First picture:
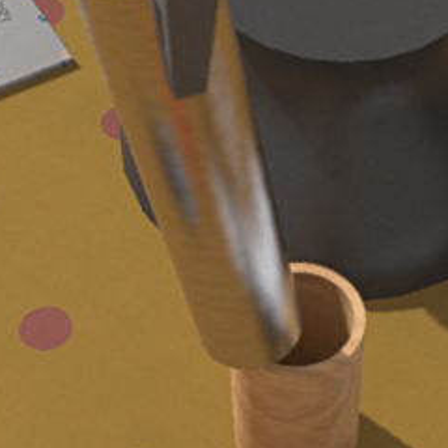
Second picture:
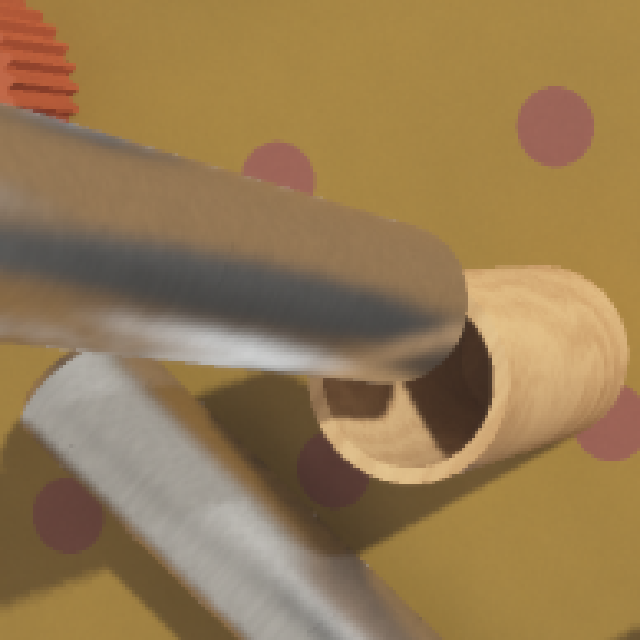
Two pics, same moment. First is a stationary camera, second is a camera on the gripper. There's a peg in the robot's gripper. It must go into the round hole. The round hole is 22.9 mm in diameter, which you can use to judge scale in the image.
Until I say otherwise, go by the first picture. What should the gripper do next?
Swing the peg's rear end 7° right and 5° away from the camera, pivoting on its tip. Shift the peg 9 mm right and 3 mm away from the camera. Then slide it straight in.
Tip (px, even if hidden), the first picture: x=251, y=329
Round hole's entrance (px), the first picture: x=296, y=318
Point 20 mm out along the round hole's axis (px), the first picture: x=297, y=255
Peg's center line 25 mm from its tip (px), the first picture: x=231, y=260
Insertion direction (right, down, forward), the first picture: [-0.05, 0.53, 0.85]
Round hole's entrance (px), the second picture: x=408, y=378
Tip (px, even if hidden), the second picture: x=400, y=305
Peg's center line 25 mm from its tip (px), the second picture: x=287, y=282
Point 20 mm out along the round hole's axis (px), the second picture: x=326, y=393
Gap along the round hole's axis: 1 mm
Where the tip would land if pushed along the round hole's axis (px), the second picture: x=405, y=304
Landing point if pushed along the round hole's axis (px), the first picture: x=251, y=333
